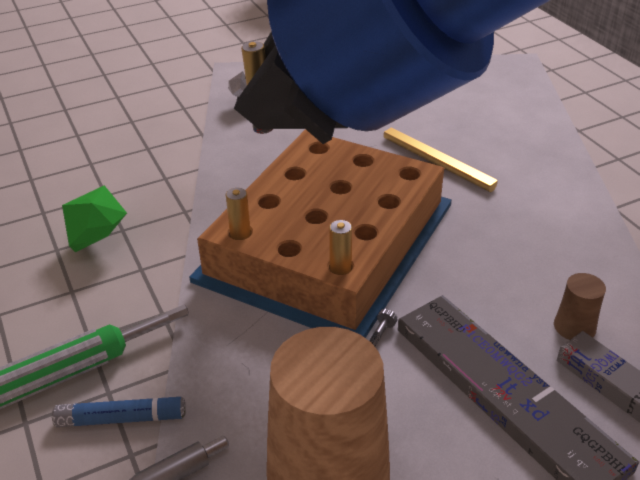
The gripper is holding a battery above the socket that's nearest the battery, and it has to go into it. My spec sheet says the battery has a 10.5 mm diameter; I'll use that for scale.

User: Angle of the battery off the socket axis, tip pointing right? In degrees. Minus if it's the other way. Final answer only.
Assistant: +3
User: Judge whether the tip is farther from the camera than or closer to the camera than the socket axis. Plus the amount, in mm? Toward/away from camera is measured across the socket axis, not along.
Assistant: 0 mm
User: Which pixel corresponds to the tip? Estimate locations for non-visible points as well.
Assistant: x=263, y=128
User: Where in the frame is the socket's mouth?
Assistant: x=268, y=201
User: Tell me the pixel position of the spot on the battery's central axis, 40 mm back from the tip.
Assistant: x=253, y=54
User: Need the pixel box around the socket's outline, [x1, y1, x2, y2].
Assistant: [258, 194, 279, 207]
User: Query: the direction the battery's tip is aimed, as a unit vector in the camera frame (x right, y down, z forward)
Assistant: [0.07, 0.76, 0.65]
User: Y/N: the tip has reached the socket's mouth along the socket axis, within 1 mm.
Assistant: no
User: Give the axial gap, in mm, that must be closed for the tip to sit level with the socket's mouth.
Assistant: 45 mm
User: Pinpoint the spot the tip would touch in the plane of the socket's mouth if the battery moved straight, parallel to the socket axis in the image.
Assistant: x=268, y=201
